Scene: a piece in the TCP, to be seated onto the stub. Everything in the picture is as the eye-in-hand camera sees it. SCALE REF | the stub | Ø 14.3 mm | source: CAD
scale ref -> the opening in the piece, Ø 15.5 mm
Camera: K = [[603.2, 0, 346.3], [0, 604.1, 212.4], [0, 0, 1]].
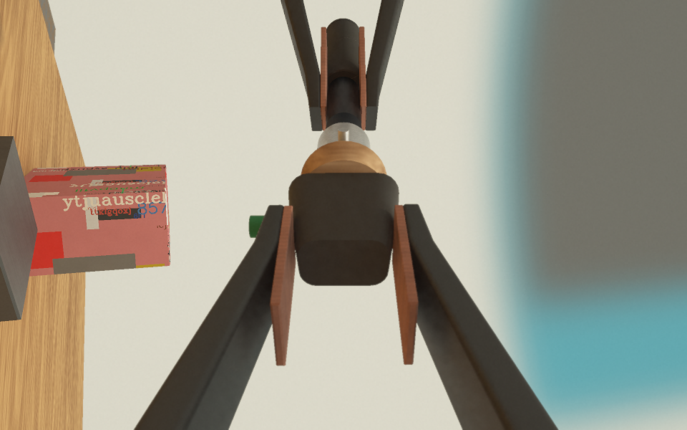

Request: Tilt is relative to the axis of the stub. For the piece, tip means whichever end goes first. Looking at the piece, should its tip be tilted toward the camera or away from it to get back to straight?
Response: toward

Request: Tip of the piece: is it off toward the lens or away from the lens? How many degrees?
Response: Away from the lens, 4°

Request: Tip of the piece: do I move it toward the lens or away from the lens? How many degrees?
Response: Toward the lens, 4°
